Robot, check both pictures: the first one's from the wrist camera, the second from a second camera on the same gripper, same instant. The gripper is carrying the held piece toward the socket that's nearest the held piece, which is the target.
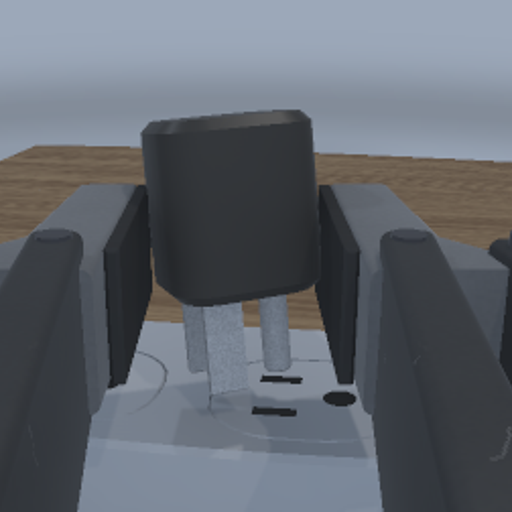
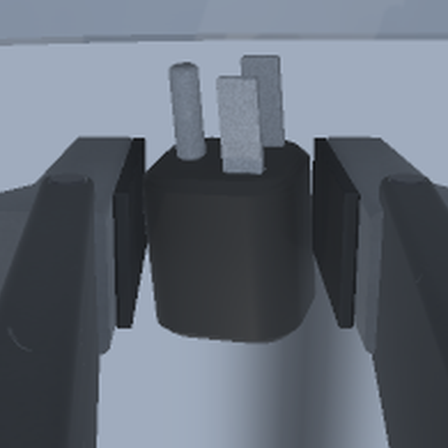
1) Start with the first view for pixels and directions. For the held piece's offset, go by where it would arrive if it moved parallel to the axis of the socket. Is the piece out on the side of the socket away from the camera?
No
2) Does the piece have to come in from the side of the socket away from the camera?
No
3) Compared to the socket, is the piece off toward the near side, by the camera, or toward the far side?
Toward the near side, 3.0 mm.
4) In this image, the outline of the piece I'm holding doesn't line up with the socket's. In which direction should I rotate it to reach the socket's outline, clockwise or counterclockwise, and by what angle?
Clockwise, 27.4°.
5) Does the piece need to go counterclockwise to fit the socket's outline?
No
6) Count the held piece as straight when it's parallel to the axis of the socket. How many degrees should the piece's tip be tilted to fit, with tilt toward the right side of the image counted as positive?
-5.2°
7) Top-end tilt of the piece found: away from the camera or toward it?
The top end is tilted 6.4° away from the camera.
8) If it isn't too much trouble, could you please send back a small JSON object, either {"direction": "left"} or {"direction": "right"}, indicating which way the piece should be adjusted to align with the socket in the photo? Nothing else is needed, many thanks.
{"direction": "right"}
